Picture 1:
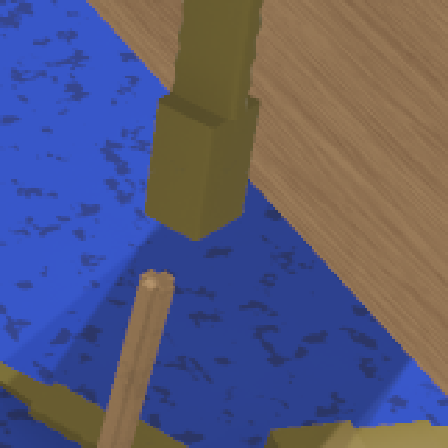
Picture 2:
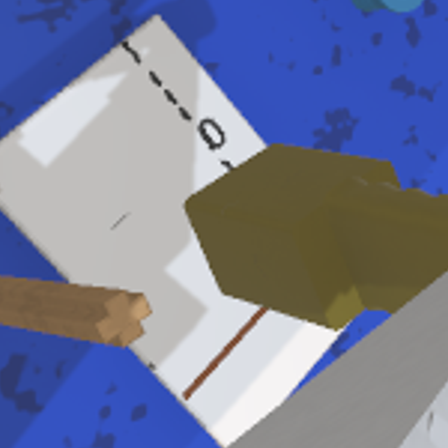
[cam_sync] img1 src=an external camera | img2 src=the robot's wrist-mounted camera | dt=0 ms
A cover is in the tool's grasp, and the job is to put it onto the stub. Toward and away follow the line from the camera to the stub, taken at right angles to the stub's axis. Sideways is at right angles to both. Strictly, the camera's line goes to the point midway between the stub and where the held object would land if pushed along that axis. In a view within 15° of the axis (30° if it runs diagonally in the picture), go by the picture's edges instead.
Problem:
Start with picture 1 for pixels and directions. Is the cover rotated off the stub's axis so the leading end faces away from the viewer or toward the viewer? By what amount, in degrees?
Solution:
toward, 4.3 deg
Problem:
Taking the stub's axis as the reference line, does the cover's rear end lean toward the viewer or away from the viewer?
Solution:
away
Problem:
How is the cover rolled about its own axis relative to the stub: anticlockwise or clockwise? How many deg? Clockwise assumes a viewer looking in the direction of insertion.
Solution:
anticlockwise, 2.3 deg
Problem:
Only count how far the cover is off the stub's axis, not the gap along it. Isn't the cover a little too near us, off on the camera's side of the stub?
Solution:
Yes
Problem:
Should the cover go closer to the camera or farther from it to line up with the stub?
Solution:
Farther
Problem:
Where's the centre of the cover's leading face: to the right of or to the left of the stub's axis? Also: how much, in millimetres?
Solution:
right, 2.7 mm
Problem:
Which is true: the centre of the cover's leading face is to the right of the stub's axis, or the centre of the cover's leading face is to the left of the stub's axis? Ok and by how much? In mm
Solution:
right, 2.7 mm
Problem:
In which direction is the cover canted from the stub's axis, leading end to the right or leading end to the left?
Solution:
right
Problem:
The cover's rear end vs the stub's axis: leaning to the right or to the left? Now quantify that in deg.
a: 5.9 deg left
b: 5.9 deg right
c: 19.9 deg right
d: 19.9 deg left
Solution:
a
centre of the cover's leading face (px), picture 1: (192,214)
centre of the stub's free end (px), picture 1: (158,279)
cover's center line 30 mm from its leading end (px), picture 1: (216,46)
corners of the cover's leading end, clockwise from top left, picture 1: (141,214), (189,187), (244,215), (196,243)
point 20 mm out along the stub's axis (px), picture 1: (182,187)
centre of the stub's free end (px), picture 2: (126,318)
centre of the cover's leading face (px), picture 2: (249,216)
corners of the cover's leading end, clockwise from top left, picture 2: (179,201), (277,139), (314,230), (221,297)
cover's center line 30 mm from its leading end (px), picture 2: (421,257)
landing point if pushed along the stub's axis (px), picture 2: (157,215)
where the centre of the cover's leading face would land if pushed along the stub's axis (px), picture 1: (163,322)
